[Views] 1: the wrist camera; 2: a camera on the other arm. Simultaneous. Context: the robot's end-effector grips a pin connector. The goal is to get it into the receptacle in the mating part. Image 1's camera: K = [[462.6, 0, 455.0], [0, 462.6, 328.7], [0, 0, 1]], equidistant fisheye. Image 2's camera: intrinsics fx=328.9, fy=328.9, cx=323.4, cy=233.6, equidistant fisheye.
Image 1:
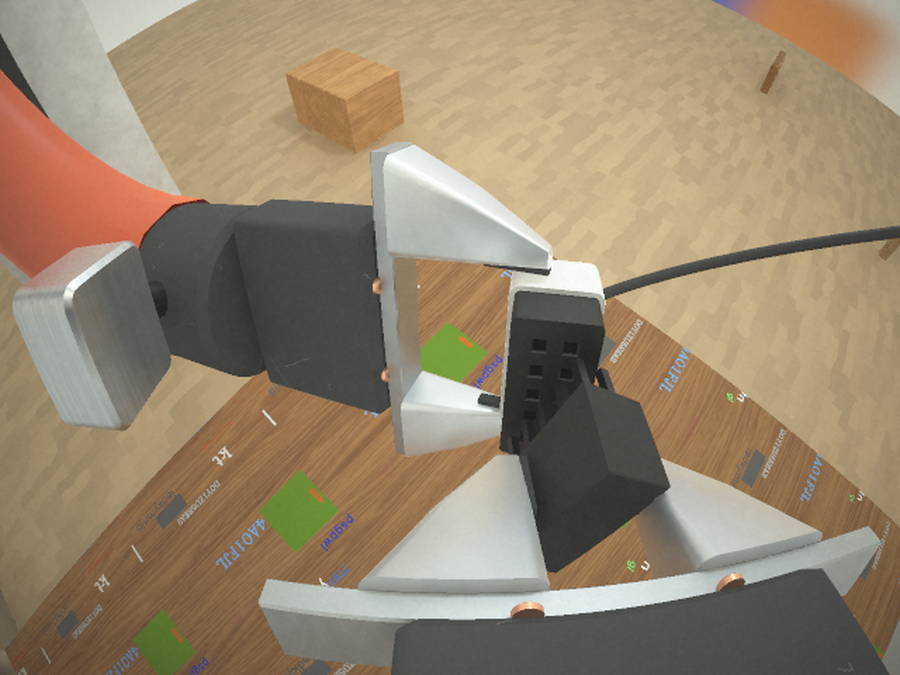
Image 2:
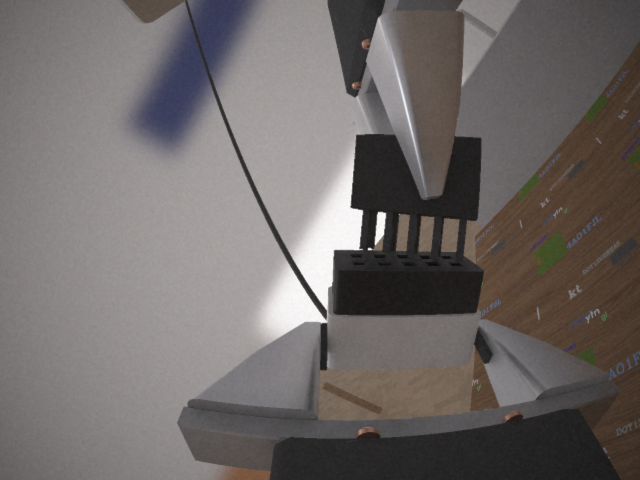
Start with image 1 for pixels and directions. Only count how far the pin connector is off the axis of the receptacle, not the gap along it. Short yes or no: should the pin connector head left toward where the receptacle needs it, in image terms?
Yes
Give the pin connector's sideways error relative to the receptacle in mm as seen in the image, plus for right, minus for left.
+2 mm
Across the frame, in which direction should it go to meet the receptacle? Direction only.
left
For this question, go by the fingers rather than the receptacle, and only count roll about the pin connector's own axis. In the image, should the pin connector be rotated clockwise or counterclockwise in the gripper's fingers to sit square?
counterclockwise
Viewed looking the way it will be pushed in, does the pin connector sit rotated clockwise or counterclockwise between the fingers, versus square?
clockwise
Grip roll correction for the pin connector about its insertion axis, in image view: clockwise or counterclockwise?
counterclockwise
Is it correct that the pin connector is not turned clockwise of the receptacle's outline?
No
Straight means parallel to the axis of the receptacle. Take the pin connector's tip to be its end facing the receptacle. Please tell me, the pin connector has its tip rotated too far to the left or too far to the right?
Too far to the left.
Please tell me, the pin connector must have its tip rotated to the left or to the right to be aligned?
To the right.
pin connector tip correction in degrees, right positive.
9
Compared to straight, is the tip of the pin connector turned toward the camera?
Yes
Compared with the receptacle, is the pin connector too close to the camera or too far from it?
Too far
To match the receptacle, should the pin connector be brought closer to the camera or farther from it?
Closer
